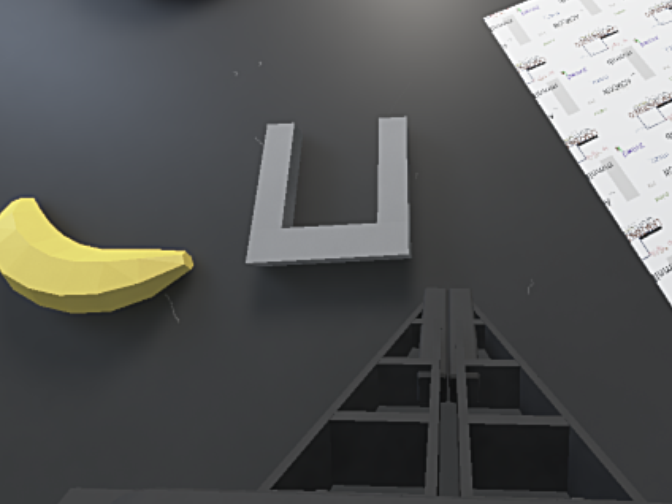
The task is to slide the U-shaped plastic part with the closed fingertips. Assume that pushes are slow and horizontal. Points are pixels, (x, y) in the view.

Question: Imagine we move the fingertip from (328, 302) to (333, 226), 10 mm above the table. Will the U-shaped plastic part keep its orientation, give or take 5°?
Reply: Yes.
